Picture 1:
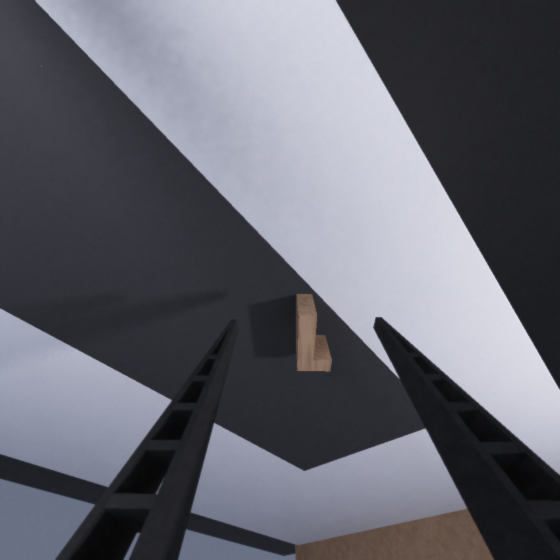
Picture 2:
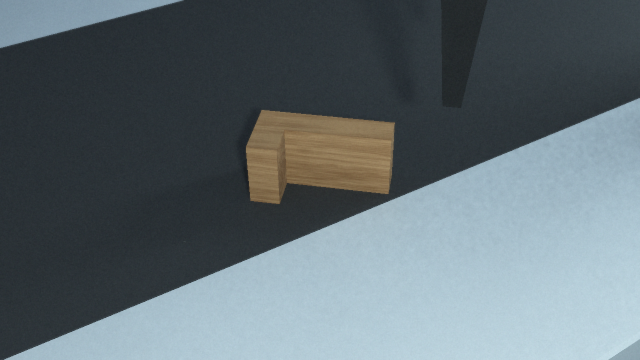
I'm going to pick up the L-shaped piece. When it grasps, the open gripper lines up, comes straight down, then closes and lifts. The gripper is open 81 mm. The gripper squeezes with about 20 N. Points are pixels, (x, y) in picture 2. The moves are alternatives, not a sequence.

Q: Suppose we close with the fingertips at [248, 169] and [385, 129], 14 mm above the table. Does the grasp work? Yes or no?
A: No

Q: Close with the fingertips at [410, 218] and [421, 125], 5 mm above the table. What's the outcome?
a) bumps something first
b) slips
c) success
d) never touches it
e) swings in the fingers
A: d

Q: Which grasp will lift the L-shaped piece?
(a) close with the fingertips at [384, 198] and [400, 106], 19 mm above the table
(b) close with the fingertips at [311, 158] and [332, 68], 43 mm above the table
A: (a)
